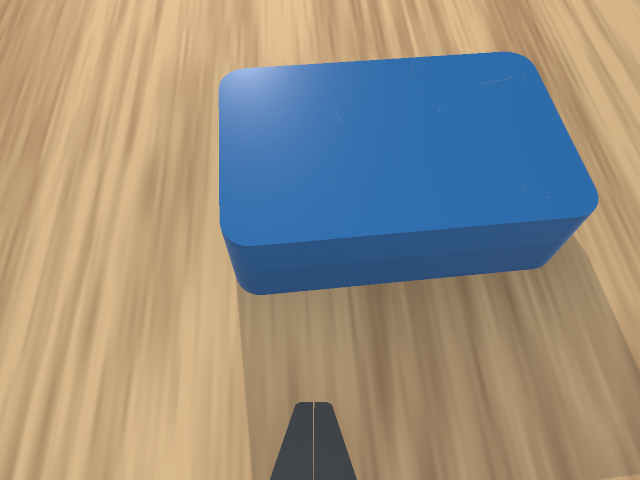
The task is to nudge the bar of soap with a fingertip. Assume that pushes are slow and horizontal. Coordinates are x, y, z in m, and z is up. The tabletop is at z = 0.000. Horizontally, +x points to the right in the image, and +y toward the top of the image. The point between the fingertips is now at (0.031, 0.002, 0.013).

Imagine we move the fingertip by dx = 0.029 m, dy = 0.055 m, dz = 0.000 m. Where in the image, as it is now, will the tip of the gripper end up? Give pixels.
(435, 173)

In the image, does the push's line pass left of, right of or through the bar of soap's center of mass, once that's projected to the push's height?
Right of it

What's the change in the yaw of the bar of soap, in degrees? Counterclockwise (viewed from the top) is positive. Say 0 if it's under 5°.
20

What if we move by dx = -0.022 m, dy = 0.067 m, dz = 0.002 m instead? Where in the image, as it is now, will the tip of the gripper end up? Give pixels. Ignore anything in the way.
(225, 129)
